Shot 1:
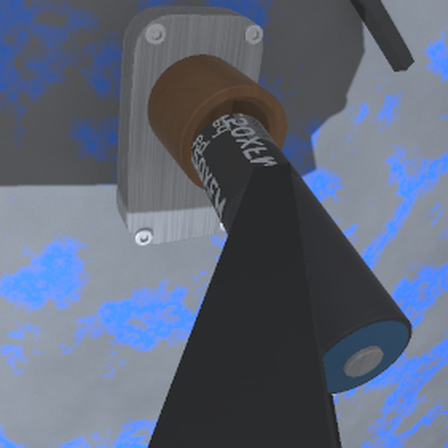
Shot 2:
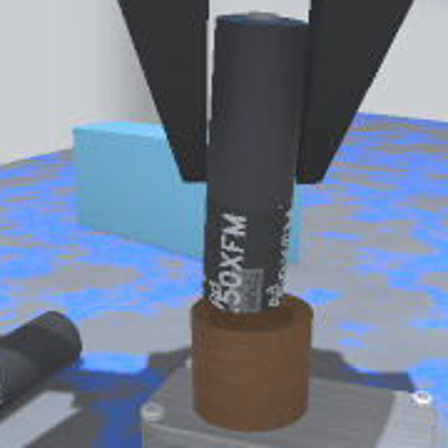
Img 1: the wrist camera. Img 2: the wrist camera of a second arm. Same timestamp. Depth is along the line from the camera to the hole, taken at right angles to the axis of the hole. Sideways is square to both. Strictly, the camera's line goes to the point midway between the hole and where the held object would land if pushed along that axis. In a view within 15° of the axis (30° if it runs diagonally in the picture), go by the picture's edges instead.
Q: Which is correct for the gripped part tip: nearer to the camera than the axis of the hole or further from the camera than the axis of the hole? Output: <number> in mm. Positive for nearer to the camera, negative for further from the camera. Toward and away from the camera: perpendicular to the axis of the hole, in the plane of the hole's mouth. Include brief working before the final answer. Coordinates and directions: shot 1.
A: Shot 1: tip at (229, 148), hole at (236, 141)
Shot 2: tip at (242, 294), hole at (252, 308)
Let g be the gap along the axis, d the offset away from shot 1's camera, and s the offset downward in shot 1
s ≈ 2.6 mm
In shot 1 it looks 0.0 mm out along the axis: 0.61 g + 0.79 d - 0.01 s = 0.0
In shot 2 it looks 3.8 mm out along the axis: 0.93 g + 0.18 d - 0.32 s = 3.8
Solving: g = 5.8 mm, d = -4.5 mm
=> 4.5
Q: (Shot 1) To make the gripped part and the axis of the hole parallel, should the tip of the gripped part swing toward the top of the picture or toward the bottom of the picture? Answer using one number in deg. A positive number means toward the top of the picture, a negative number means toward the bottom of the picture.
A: -8
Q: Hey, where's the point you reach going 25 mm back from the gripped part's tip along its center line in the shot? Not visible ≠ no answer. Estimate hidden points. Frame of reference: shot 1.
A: (264, 205)
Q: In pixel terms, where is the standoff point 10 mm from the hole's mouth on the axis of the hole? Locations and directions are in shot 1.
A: (253, 157)
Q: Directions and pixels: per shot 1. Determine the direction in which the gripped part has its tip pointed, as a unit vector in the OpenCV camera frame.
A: [-0.40, -0.51, 0.77]
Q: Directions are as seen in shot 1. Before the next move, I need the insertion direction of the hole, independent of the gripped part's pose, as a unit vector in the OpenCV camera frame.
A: [-0.51, -0.42, 0.75]
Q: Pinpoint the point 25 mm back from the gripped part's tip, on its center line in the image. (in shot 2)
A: (248, 203)
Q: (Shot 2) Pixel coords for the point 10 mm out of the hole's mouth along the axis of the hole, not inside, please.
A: (252, 273)
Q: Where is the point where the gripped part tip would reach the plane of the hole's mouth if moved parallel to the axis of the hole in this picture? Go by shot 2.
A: (242, 314)
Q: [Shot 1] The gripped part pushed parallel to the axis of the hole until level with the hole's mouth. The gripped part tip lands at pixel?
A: (220, 139)
